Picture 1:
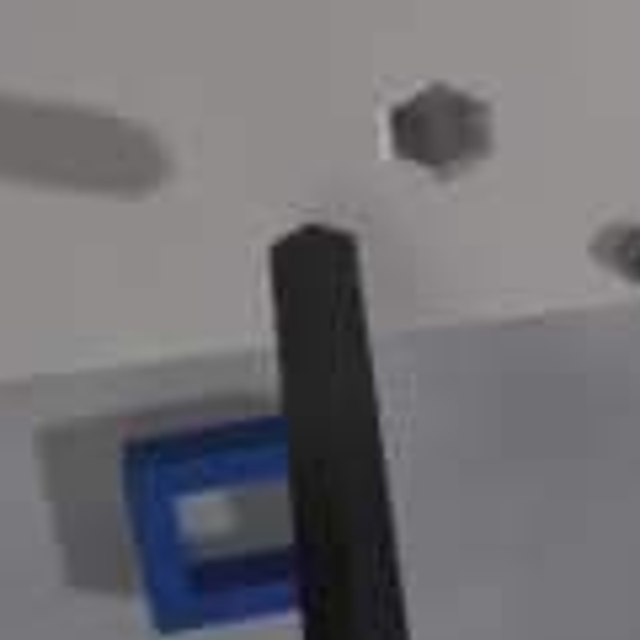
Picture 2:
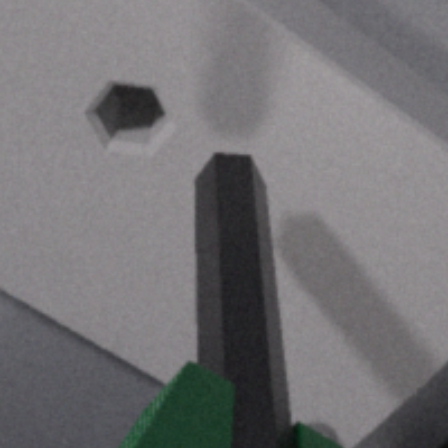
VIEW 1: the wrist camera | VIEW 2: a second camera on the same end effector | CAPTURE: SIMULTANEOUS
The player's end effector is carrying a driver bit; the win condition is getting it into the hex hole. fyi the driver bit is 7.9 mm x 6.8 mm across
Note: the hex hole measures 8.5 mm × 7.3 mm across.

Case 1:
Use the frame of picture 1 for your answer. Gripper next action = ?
Swing the driver bit's tail end 9° nearer to the camera, pivoting on its tip. Shift the driver bit 11.3 mm to the right and 3.9 mm nearer to the camera. Then push it straight in.
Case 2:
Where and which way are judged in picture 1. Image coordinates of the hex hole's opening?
(436, 133)
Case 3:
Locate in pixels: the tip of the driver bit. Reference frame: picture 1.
(313, 253)
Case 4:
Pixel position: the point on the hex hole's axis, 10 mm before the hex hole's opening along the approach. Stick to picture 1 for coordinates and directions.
(451, 204)
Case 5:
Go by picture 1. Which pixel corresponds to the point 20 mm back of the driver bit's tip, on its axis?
(335, 455)
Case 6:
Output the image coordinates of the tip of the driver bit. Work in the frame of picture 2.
(230, 180)
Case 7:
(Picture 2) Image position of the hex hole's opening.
(130, 119)
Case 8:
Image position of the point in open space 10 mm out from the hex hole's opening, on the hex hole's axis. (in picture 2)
(120, 166)
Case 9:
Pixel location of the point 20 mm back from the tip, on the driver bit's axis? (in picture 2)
(235, 266)
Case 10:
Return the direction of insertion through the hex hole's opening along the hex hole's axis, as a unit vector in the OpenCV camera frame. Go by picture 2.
[0.00, -0.63, 0.78]
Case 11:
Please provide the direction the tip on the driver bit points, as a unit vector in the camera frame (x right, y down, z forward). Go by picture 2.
[-0.10, -0.52, 0.85]
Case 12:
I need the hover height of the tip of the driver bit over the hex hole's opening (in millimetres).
7.7
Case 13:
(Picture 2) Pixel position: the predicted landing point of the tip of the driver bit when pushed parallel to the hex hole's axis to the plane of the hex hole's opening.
(234, 143)
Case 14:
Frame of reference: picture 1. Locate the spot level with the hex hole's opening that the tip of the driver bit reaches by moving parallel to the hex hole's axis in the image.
(306, 197)
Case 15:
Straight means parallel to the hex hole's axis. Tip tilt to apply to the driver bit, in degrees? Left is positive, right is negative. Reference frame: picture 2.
-4°
